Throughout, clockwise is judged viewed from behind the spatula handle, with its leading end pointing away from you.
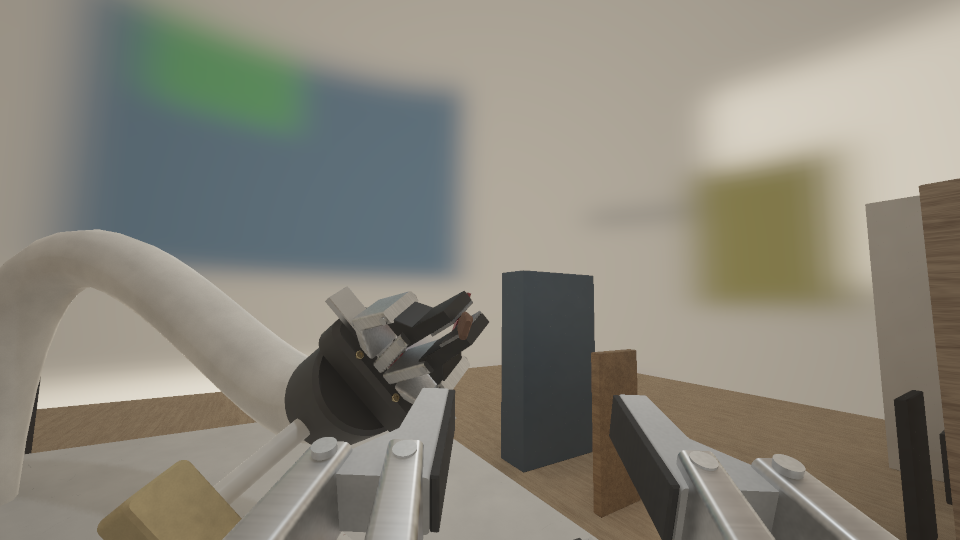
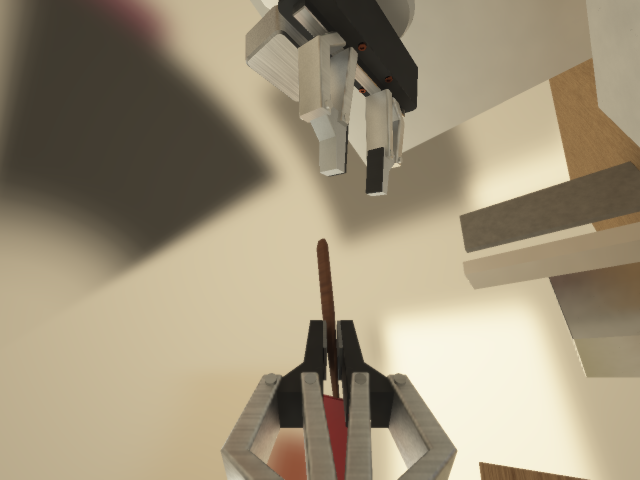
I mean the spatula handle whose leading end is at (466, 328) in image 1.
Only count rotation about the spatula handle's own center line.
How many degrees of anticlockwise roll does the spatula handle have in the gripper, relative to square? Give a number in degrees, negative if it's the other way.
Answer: -32
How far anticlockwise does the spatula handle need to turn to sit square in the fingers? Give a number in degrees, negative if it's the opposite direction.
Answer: 32
